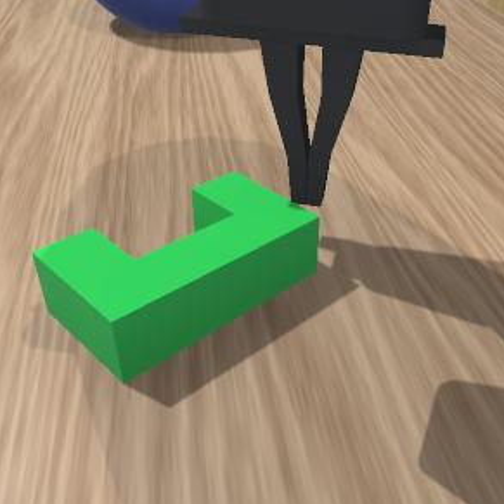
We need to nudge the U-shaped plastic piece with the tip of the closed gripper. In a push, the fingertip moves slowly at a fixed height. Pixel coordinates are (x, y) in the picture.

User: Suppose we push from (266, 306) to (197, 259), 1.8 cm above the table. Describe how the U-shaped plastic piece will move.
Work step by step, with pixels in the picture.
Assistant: In the picture, it goes mostly left.
The center of mass is at (193, 267). Projected to the push's height, it's at (192, 256).
The push's line passes through the center of mass.
Pushing left, through the center of mass, slides it with almost no turn.
Answer: It slides along with almost no turn.
